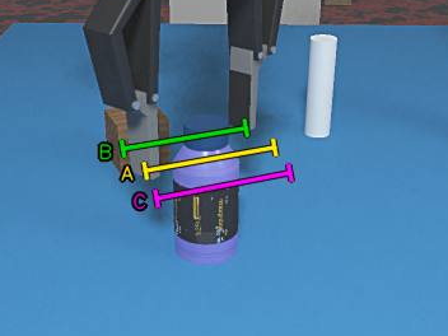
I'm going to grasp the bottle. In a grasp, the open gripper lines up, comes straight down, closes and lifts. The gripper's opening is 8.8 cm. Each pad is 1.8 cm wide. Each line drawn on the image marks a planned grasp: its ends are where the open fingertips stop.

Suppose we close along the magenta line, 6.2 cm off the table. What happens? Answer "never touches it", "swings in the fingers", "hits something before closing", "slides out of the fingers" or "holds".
never touches it
